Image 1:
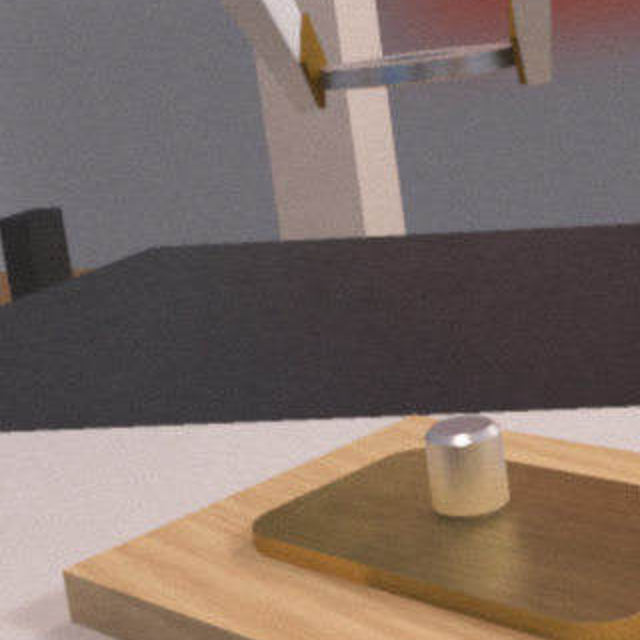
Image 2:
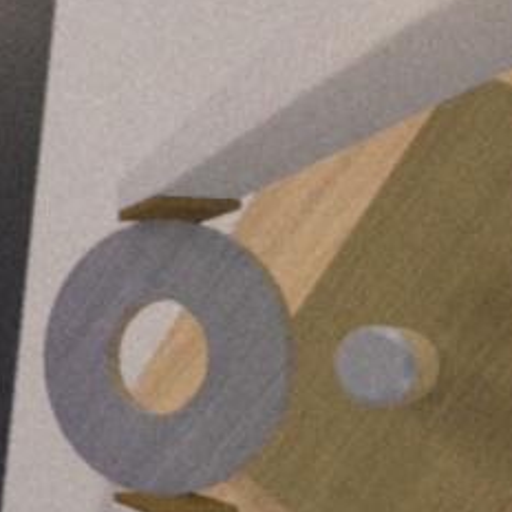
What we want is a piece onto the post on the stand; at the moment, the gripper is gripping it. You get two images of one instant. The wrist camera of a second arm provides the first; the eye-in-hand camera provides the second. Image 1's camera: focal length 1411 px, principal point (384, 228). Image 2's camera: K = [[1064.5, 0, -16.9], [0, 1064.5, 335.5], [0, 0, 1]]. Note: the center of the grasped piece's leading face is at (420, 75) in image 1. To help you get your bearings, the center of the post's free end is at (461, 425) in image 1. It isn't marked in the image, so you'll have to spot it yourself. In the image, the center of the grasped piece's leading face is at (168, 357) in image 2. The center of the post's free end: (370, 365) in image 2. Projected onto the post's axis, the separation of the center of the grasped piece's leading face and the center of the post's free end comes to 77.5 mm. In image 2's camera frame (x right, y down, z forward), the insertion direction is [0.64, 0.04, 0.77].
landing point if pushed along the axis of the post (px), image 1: (464, 419)
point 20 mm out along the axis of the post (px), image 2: (334, 364)
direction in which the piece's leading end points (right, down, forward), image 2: [0.64, 0.04, 0.77]
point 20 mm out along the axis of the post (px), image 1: (450, 338)
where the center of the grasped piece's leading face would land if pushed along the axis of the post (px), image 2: (351, 364)

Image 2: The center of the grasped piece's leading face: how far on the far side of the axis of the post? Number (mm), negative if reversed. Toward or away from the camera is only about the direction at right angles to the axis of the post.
+4.1
